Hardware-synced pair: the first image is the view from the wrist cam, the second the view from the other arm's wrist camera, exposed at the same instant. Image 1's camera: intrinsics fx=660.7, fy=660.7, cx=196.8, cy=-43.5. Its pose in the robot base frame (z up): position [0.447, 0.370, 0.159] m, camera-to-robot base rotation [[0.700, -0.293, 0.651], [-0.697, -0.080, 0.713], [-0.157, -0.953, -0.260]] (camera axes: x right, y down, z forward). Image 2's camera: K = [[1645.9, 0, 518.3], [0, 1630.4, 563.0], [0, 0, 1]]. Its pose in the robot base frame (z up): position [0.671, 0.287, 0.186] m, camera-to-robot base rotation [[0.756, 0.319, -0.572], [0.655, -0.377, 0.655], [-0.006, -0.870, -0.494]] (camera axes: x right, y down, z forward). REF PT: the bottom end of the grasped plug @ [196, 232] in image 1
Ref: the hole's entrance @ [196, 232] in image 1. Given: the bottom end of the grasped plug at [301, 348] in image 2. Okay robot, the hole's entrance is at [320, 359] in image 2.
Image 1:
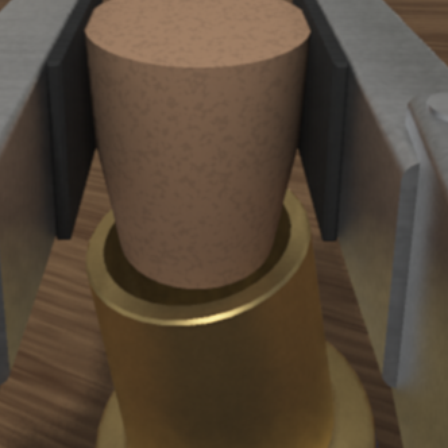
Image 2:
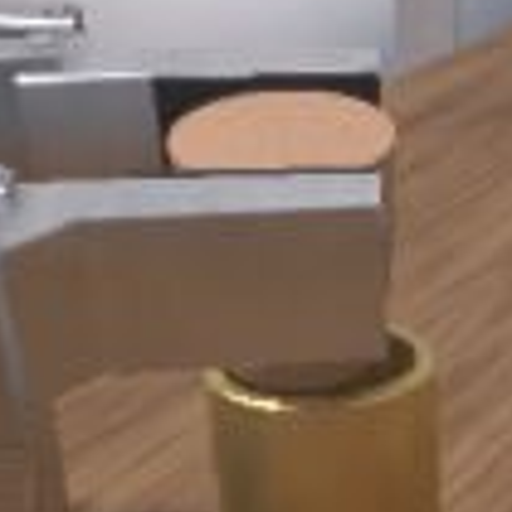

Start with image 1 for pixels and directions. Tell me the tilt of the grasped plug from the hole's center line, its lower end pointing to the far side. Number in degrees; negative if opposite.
1
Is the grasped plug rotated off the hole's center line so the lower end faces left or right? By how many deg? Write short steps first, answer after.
Lower end at [196, 232]
30 mm back along its center line: [197, 44]
If it were straight, that would be at [162, 46]
The difference has a component of 35.0 px right
At about 7.32 px/mm, that's 35.0 / 7.32 = 4.8 mm
Its rear end leans asin(4.8 / 30) = 9° that way, so its lower end points left
Final answer: left, 9 degrees
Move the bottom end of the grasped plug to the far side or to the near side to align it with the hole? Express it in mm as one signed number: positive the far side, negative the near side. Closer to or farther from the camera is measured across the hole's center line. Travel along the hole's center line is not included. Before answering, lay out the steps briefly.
Image 1: lower end at [196, 232], hole at [196, 232]
Image 2: lower end at [301, 348], hole at [320, 359]
Let g be the gap along the axis, d the offset away from image 1's camera, and s the offset to the right in image 1
s ≈ 0.0 mm
In image 1 it looks 0.0 mm out along the axis: 0.8 g + 0.61 d = 0.0
In image 2 it looks -2.6 mm across the axis (right is positive): 1.0 d + 0.06 s = -2.6
Solving: g = 2.0 mm, d = -2.6 mm
Final answer: 2.6
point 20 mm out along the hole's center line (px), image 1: [175, 115]
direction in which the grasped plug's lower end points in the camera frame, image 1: [0.00, 0.96, 0.26]
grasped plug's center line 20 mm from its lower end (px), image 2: [290, 226]
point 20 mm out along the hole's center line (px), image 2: [310, 229]
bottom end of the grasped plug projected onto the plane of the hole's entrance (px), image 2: [302, 361]
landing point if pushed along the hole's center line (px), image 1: [198, 243]
